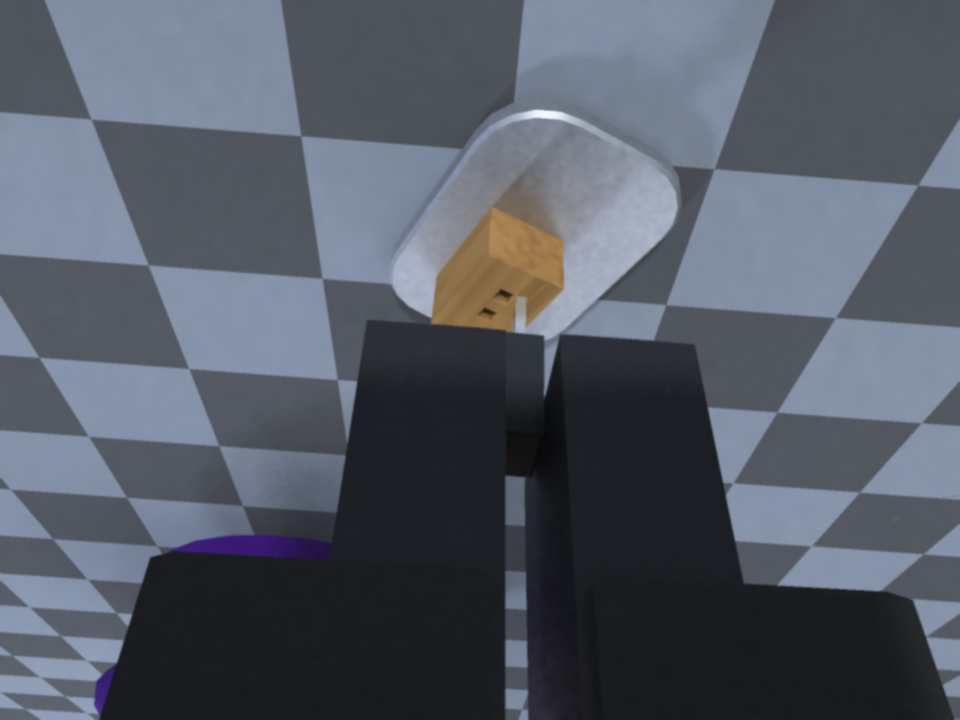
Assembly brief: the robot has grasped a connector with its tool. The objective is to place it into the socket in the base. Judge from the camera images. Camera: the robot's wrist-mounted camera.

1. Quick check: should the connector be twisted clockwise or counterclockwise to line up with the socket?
clockwise
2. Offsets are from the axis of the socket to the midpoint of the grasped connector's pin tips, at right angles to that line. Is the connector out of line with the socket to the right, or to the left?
right
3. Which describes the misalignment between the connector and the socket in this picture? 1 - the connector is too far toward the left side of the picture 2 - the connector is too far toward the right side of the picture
2
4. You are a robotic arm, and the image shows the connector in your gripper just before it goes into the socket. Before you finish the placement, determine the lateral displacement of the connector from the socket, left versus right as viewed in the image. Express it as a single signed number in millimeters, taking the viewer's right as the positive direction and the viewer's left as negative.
+2.5 mm
